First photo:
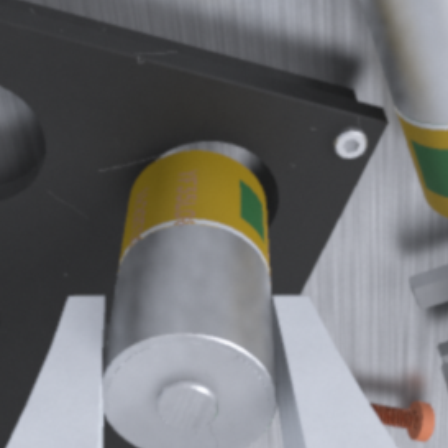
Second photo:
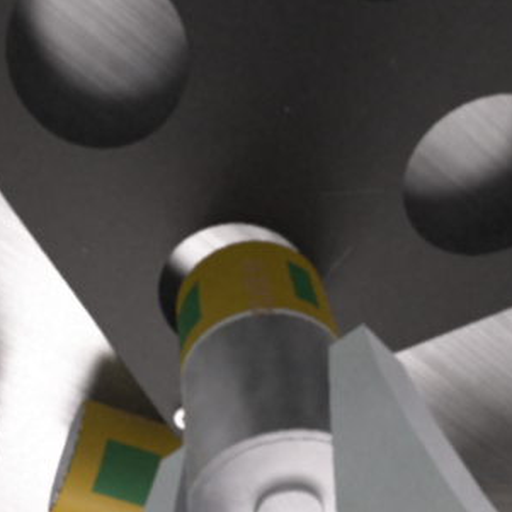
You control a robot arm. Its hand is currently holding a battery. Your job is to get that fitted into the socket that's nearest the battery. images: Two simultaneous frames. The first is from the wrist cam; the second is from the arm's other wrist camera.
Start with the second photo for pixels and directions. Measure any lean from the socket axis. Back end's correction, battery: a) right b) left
b
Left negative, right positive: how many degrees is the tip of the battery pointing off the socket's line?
-4°
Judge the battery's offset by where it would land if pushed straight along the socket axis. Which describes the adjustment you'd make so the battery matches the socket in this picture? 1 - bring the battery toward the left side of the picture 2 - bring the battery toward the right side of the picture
1
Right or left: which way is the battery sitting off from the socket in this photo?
right
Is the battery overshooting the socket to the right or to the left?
right
